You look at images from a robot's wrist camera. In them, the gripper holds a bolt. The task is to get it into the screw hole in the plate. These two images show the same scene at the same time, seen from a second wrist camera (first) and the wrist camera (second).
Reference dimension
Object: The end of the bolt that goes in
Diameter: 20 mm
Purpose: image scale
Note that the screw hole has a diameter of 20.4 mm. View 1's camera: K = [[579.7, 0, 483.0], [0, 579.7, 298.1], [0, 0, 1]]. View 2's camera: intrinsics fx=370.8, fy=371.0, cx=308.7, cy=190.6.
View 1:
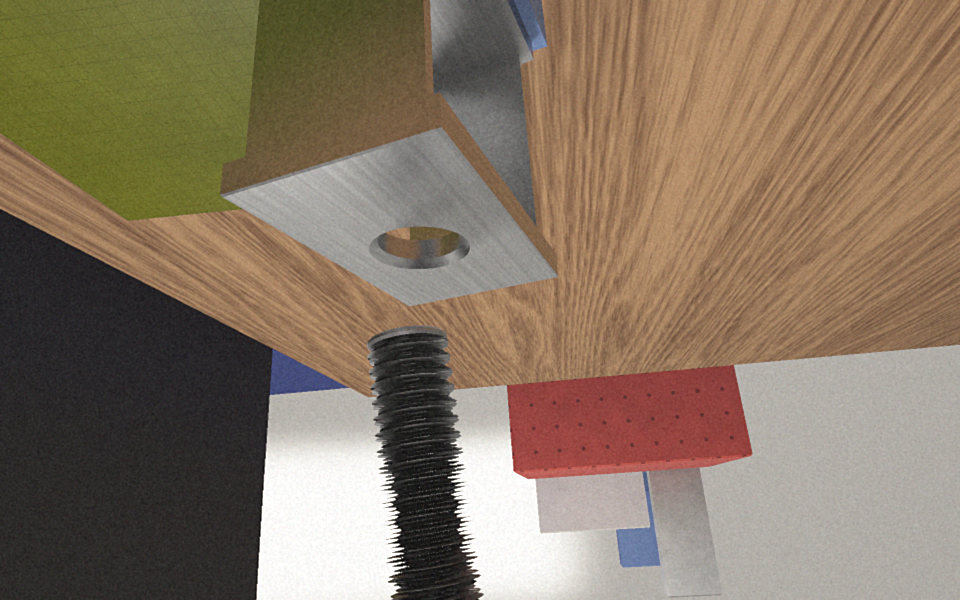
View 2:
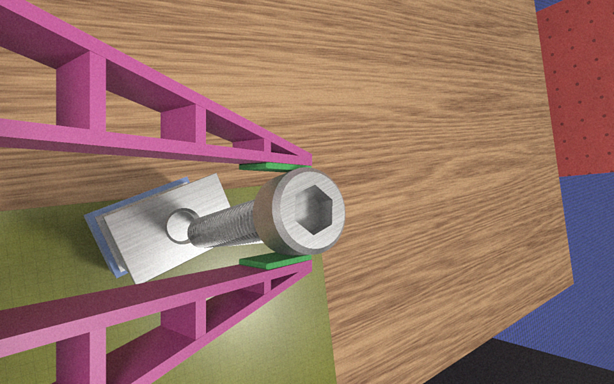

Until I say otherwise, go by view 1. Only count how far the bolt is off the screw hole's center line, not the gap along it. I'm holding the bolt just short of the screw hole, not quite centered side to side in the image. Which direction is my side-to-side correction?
Rightward.
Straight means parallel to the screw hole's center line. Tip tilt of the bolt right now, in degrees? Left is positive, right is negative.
+5°
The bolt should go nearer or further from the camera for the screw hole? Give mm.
Nearer, 7 mm.
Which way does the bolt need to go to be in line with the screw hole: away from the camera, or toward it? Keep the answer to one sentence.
It needs to go toward the camera.
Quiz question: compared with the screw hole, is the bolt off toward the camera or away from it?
Away from it
